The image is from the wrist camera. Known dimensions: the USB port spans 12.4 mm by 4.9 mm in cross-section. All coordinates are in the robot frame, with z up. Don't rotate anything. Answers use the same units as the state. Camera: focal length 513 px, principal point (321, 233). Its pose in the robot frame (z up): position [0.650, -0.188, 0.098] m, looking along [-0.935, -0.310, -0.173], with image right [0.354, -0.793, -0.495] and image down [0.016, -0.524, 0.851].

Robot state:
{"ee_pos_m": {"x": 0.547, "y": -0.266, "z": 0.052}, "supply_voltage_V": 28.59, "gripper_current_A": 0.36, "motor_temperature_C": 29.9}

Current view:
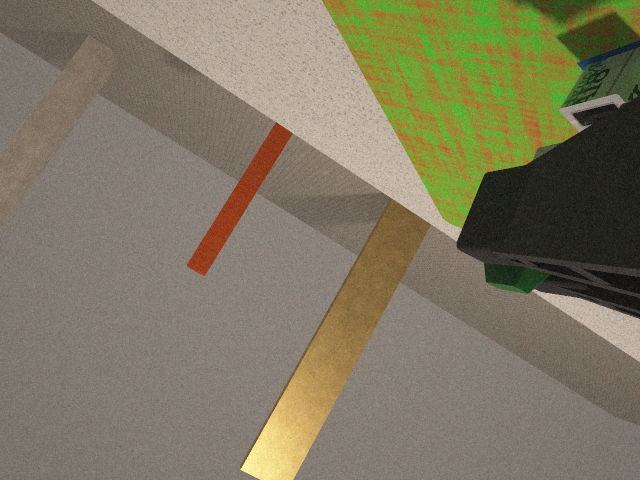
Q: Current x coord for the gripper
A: 0.547 m
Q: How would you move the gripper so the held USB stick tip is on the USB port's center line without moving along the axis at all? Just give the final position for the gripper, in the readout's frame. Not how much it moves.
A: {"x": 0.548, "y": -0.270, "z": 0.052}
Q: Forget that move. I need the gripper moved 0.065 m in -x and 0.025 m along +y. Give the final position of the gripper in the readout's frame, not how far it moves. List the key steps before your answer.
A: Now at {"x": 0.547, "y": -0.266, "z": 0.052}
Move by {"x": -0.065, "y": 0.025, "z": 0.000}
x: 0.547 - 0.065 = 0.482
y: -0.266 + 0.025 = -0.241
z: 0.052 + 0.000 = 0.052
Final answer: {"x": 0.482, "y": -0.241, "z": 0.052}
